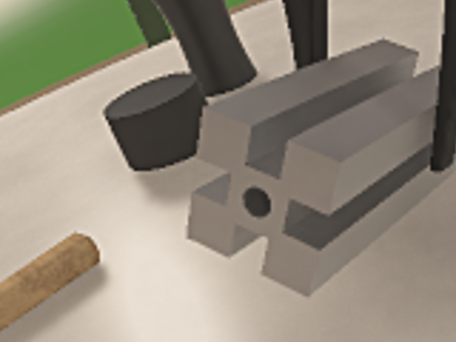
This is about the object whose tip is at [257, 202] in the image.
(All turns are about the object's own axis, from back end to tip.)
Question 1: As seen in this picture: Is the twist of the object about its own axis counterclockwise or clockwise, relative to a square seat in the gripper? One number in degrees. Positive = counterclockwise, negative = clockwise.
-10
